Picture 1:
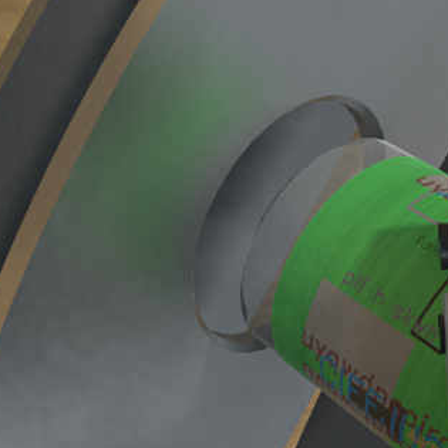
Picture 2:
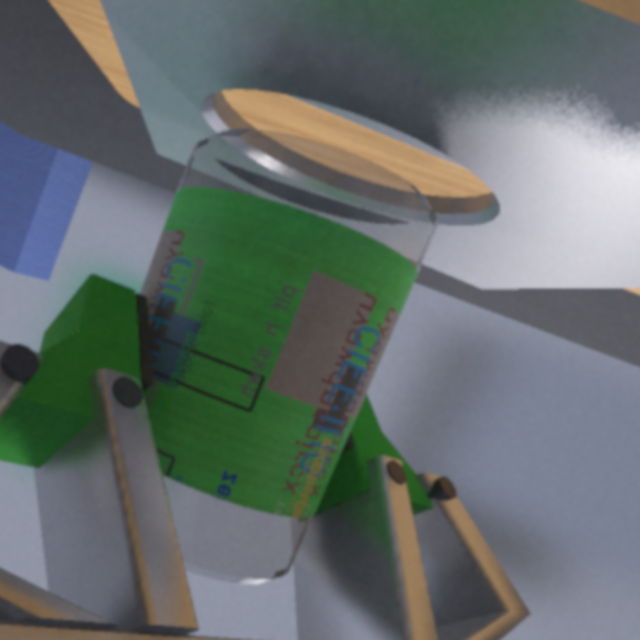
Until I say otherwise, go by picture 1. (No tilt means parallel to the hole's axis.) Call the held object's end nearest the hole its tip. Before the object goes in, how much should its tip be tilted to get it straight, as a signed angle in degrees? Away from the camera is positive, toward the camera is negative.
-2.6°
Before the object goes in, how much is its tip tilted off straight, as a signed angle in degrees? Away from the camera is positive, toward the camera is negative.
+2.6°
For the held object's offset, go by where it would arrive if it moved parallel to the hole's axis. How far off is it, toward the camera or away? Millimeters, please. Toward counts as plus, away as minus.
-2.9 mm
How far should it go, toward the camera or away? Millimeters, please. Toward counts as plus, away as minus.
+2.9 mm
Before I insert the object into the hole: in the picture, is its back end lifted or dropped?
Dropped
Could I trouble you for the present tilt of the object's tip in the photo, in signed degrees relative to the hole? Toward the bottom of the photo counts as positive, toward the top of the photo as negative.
-3.8°
